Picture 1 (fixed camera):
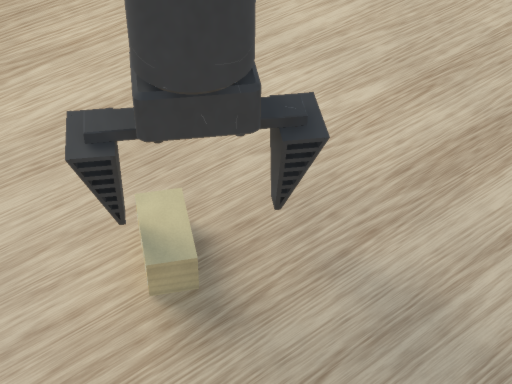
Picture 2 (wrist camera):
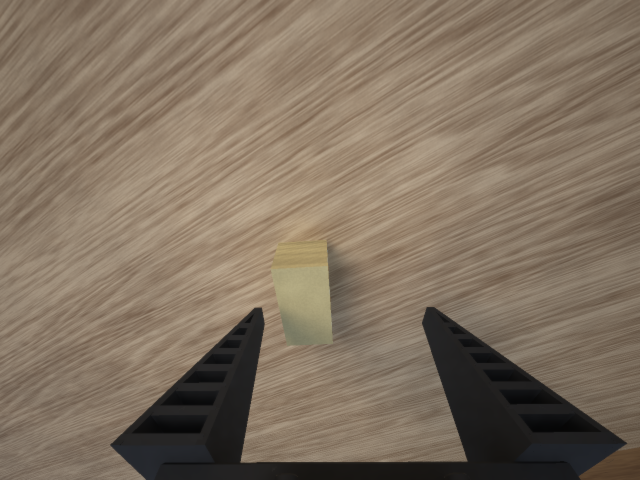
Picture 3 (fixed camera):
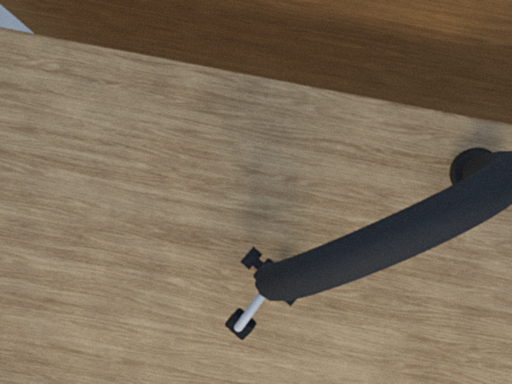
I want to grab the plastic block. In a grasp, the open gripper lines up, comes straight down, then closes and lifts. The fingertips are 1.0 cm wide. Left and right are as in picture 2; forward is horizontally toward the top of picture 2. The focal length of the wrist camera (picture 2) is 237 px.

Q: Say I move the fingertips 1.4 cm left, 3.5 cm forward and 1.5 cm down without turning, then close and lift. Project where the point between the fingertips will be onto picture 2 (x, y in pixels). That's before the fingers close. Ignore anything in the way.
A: (311, 227)

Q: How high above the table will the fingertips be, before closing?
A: 1.1 cm

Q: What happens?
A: The fingers miss it, and close on air.

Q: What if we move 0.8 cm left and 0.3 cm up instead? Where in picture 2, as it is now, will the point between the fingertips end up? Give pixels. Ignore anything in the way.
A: (324, 320)

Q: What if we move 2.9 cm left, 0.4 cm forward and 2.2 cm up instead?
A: (265, 357)

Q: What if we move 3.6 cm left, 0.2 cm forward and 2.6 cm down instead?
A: (270, 274)

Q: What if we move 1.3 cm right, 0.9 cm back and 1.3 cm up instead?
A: (376, 355)

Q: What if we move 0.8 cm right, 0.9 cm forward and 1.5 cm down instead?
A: (359, 277)
